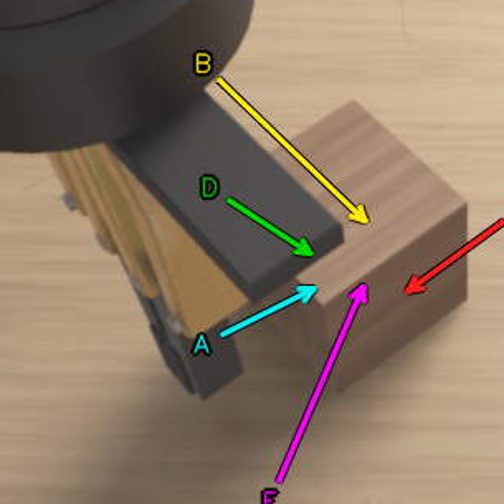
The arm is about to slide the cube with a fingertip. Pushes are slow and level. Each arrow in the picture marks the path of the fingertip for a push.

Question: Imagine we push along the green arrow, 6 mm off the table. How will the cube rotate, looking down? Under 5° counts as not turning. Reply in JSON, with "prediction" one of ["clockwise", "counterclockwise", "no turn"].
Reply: {"prediction": "no turn"}
